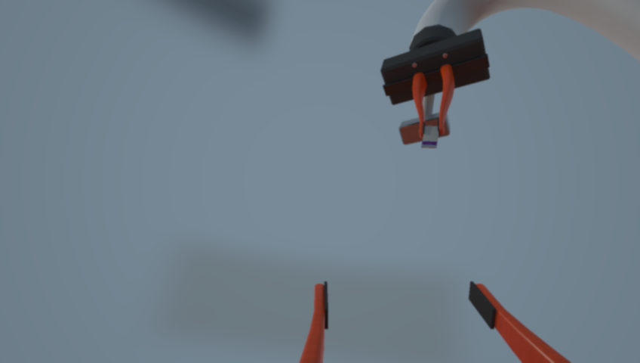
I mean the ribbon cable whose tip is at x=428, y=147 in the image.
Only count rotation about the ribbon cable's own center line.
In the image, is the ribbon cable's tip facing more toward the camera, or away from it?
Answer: toward
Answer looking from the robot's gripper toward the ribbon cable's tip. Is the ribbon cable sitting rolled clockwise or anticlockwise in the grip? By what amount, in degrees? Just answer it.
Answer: anticlockwise, 15.4 degrees
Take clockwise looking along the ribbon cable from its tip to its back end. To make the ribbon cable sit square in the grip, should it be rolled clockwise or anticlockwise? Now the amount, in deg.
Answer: anticlockwise, 15.4 degrees
